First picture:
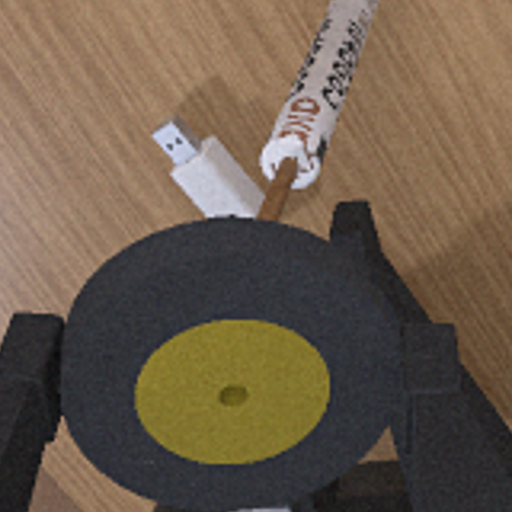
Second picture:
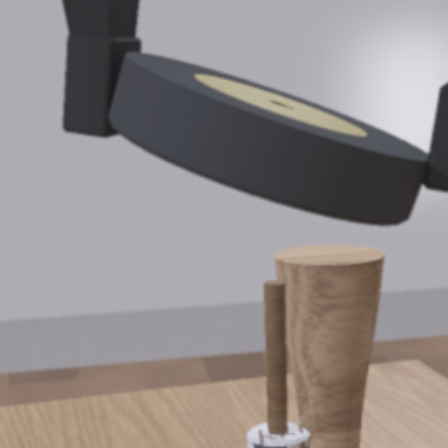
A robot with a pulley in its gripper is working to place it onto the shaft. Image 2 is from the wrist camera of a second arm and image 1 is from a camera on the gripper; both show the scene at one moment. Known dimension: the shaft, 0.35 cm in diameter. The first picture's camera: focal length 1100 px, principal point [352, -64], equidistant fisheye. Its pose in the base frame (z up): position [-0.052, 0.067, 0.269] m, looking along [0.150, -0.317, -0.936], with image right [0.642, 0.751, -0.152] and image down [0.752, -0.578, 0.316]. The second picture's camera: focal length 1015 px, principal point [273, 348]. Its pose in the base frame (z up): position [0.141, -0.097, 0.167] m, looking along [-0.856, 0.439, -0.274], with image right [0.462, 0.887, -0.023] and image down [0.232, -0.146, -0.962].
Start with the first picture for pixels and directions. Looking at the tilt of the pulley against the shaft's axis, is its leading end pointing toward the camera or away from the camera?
away
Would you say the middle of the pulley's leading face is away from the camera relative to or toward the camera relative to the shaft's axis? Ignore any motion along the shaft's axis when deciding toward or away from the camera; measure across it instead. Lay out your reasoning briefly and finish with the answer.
The first picture: leading end at [226, 351], shaft at [256, 247]
The second picture: leading end at [260, 169], shaft at [274, 282]
Let g be the gap along the axis, d the offset away from the first picture's camera, and s the offset to the right in the first picture
s ≈ 1.6 mm
In the first picture it looks 15.8 mm out along the axis: 0.61 g + 0.79 d - 0.01 s = 15.8
In the second picture it looks 16.9 mm out along the axis: 0.98 g - 0.18 d - 0.11 s = 16.9
Solving: g = 18.5 mm, d = 5.8 mm
So: away
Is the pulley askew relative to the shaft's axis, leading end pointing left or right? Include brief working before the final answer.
Leading end at [226, 351]
10 mm back along its center line: [233, 396]
If it were straight, that would be at [208, 396]
The difference has a component of 23.0 px right
At about 7.39 px/mm, that's 23.0 / 7.39 = 3.1 mm
Its tail end leans asin(3.1 / 10) = 18° that way, so its leading end points left
So: left
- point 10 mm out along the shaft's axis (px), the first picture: [240, 285]
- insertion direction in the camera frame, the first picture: [0.15, -0.32, 0.94]
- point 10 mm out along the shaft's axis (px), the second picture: [273, 220]
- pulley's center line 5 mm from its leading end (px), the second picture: [270, 137]
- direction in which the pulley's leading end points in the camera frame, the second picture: [-0.31, 0.90, 0.31]
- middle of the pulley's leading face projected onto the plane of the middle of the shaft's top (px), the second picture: [263, 290]
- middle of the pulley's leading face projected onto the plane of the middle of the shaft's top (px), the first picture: [255, 277]
